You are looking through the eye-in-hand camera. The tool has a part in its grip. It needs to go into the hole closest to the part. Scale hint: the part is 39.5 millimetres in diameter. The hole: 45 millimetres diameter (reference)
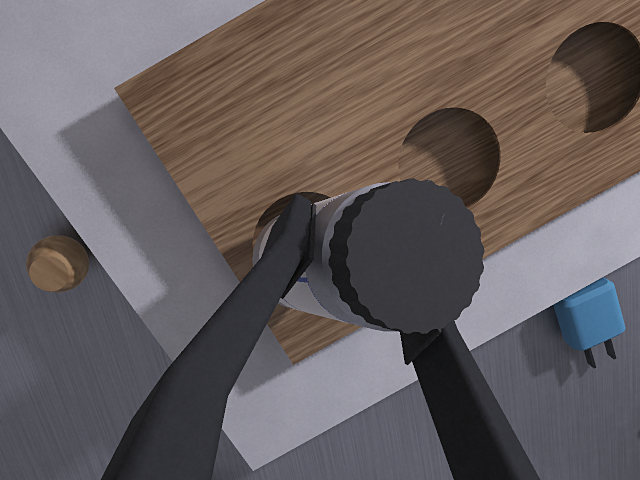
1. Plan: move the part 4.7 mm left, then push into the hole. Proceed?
No. That move goes the wrong way. Swing the part's rear end 17° left and 14° farther from the camera, pivoting on its leading end. Move the part 4.7 mm right. Then guide it straight in.
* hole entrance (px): (305, 243)
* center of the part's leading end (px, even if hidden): (299, 259)
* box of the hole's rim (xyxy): [253, 192, 357, 292]
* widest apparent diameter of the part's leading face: 88 px
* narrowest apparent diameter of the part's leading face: 83 px
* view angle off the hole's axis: 18°
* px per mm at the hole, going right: 2.3
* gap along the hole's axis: 13.5 mm
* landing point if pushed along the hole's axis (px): (296, 249)
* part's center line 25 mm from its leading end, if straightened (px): (306, 281)
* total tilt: 22°
